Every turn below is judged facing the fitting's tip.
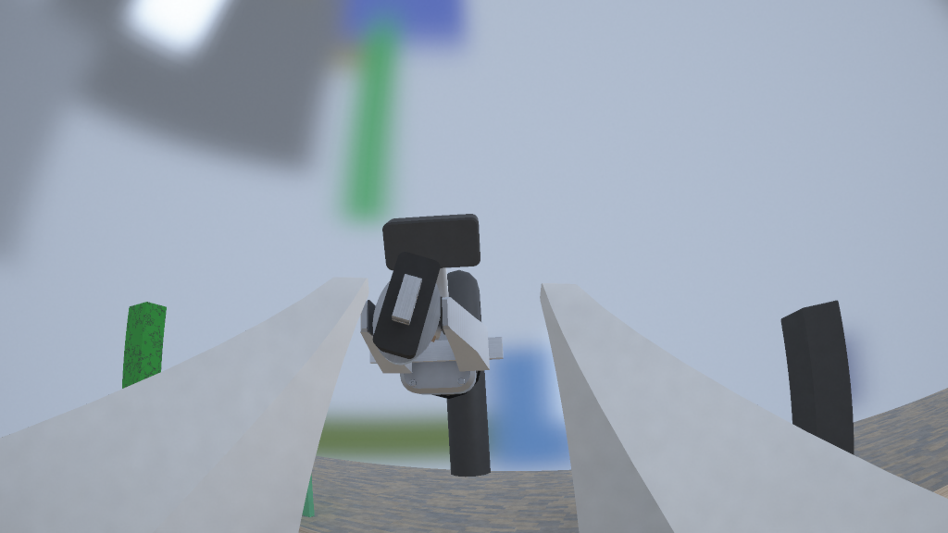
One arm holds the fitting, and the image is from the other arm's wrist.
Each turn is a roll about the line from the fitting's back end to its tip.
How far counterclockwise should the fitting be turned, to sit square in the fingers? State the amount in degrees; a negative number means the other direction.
17

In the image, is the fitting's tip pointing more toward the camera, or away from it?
toward

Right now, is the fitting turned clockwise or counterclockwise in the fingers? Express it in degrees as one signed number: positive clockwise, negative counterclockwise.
17
